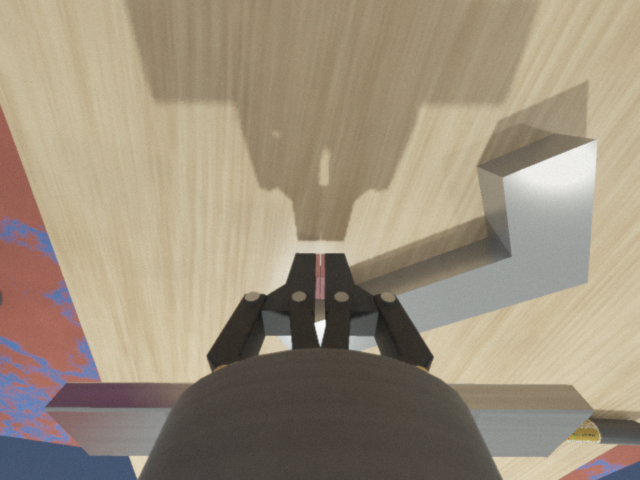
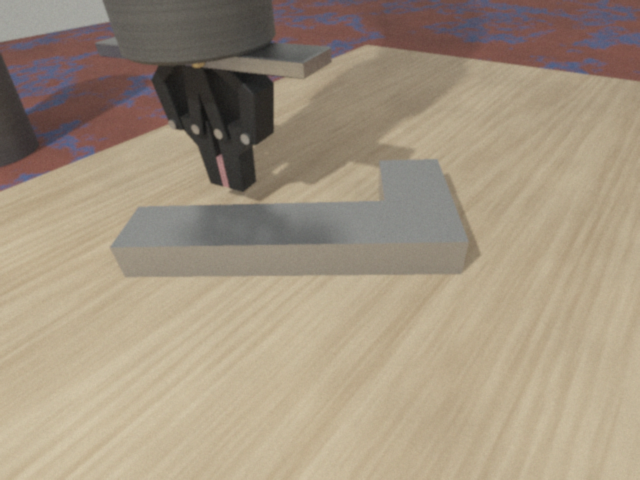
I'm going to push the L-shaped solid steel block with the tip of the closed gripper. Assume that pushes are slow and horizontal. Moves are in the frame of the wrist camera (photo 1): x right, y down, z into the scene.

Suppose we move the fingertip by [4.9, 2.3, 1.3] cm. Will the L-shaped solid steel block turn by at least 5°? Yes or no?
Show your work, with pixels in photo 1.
The push goes from [320, 263] to [417, 306].
In photo 1, it goes mostly right.
The center of mass is at [435, 281]. Projected to the push's height, it's at [438, 286].
The push's line passes below the center of mass.
Pushing right, below the center of mass, turns it counterclockwise.
Answer: Yes
